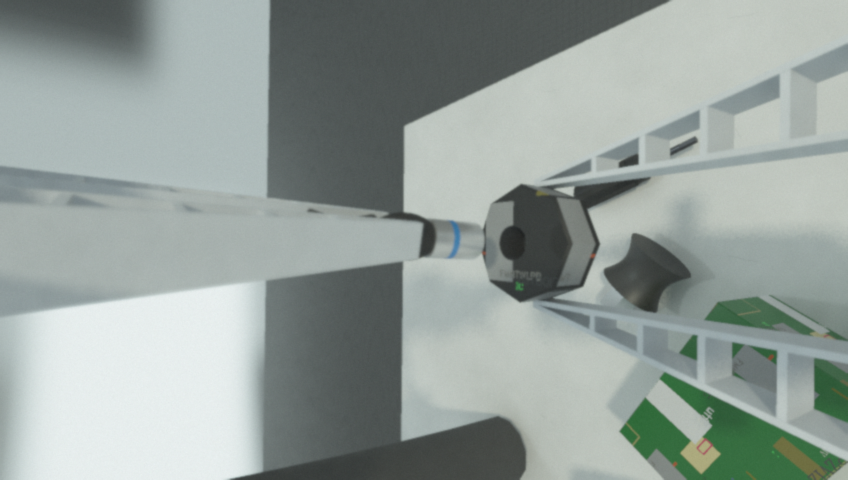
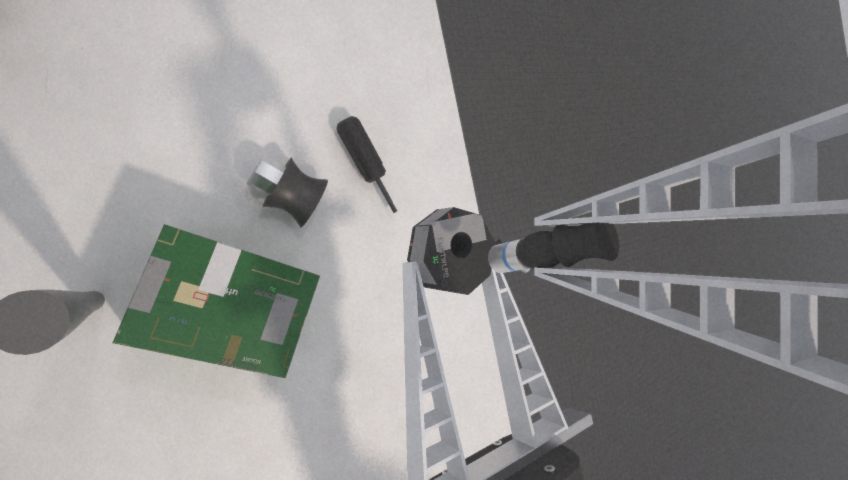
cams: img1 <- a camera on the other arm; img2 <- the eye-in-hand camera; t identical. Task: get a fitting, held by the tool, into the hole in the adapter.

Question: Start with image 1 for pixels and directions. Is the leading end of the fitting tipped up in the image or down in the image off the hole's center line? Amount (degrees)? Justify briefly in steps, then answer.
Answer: Leading end at (473, 241)
10 mm back along its center line: (445, 239)
If it were straight, that would be at (448, 240)
The difference has a component of 1.5 px up in the image
At about 3.39 px/mm, that's 1.5 / 3.39 = 0.4 mm
Its back end leans asin(0.4 / 10) = 2° that way, so its leading end points down in the image
Final answer: 2 deg down
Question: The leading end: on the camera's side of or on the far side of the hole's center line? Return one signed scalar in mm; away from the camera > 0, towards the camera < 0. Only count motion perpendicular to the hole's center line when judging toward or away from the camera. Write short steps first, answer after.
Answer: Image 1: leading end at (473, 241), hole at (512, 243)
Image 2: leading end at (498, 259), hole at (461, 245)
Let g be the gap along the axis, d the offset away from image 1's camera, and s the offset downward in image 1
s ≈ -0.5 mm
In image 1 it looks 11.5 mm out along the axis: 0.67 g + 0.75 d = 11.5
In image 2 it looks 5.6 mm across the axis (down is positive): -0.98 d + 0.2 s = 5.6
Solving: g = 23.7 mm, d = -5.8 mm
Final answer: -5.8
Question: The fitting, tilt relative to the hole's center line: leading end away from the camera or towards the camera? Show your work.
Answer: If it were straight, the fitting would be seen about 47° from end-on
It's seen about 56° from end-on
Its back end leans 56 - 47 = 9° away from the camera, so its leading end points towards the camera
Final answer: Towards
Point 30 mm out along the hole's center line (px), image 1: (445, 242)
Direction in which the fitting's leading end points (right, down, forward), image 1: [0.89, 0.05, 0.45]
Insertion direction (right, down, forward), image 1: [0.81, 0.01, 0.58]
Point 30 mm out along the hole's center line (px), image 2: (506, 245)
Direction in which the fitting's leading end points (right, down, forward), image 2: [-0.50, 0.17, 0.85]
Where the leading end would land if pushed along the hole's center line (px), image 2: (464, 257)
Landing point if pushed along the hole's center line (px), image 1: (525, 241)
